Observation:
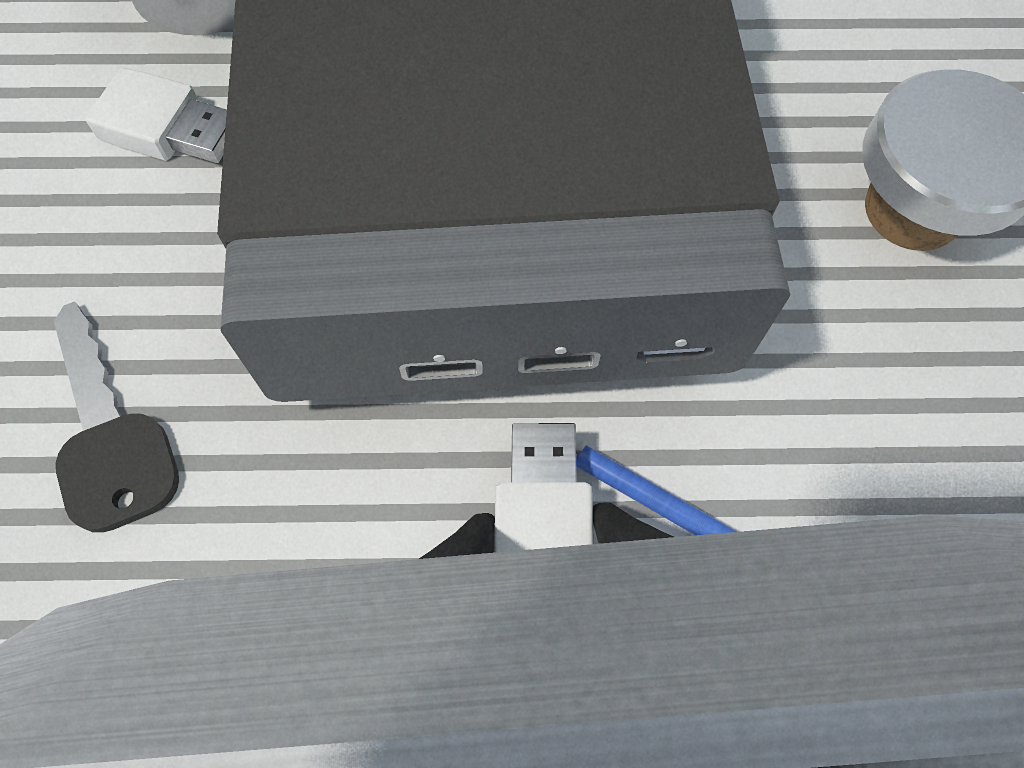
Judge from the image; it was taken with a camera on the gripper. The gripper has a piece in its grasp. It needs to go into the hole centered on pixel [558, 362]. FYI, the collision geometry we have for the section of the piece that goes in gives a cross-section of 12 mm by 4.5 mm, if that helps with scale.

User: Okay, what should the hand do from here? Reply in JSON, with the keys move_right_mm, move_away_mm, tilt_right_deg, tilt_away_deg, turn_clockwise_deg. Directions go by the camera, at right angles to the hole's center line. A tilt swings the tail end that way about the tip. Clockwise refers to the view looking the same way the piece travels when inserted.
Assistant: {"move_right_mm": 4.0, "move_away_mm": -10.0, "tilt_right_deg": 5, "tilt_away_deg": 0, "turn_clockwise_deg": 4}
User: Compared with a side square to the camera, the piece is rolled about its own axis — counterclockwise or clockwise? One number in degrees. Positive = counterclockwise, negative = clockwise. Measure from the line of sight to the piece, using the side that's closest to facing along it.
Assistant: 1.2
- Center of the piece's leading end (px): (543, 426)
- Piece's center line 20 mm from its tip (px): (544, 530)
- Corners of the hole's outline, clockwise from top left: (524, 358), (594, 354), (592, 366), (523, 370)
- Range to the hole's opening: 15.3 cm
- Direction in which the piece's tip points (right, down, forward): [0.01, -0.92, 0.39]
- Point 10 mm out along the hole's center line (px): (564, 413)
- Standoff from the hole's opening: 8.5 mm
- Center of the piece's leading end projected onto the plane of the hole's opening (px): (540, 385)
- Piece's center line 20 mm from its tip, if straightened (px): (553, 530)
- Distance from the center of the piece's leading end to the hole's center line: 10.8 mm
